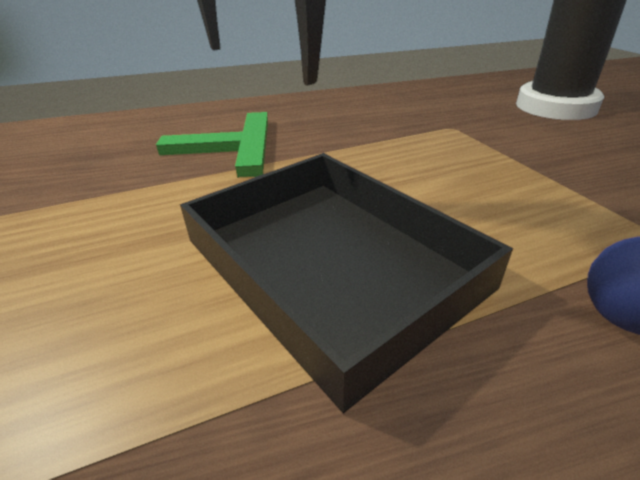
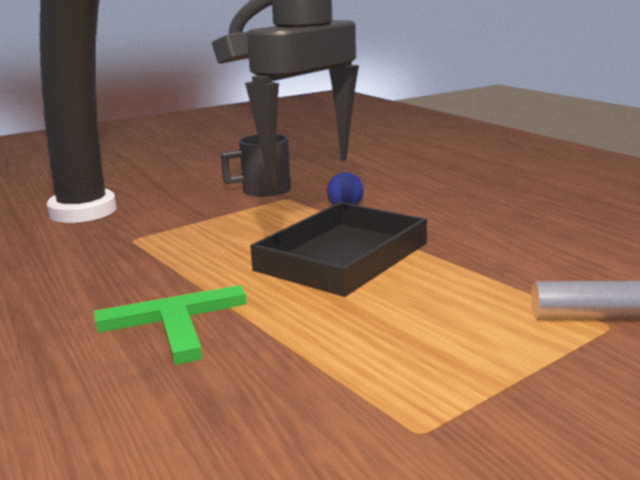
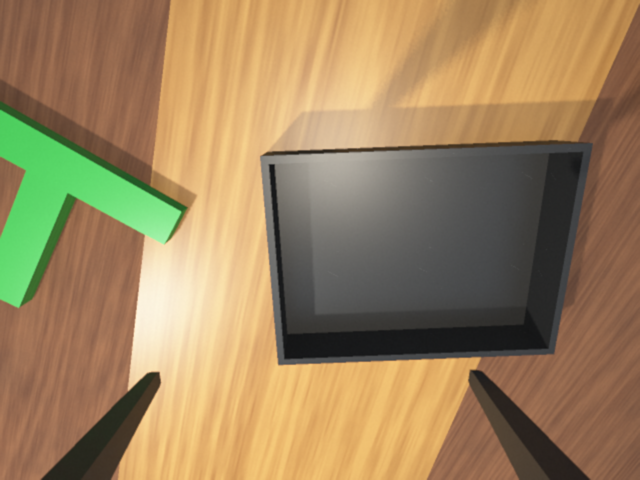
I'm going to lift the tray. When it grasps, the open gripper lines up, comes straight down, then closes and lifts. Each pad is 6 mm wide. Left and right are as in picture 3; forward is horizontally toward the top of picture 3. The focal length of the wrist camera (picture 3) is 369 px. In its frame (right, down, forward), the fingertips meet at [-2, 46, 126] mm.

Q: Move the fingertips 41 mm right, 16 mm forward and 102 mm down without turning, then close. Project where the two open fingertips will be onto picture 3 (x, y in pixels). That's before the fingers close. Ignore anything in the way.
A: [295, 240] and [472, 239]

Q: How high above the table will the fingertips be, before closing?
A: 10 mm

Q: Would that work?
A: No

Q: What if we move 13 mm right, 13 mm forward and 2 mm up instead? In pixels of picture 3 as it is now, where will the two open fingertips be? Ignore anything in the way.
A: [193, 346] and [515, 345]

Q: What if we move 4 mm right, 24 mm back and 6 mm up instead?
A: [174, 447] and [479, 445]

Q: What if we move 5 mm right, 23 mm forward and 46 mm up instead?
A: [77, 433] and [597, 429]

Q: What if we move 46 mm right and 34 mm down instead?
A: [300, 323] and [544, 322]

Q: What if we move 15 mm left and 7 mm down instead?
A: [126, 364] and [420, 362]

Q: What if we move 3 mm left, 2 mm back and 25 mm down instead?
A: [179, 339] and [436, 338]
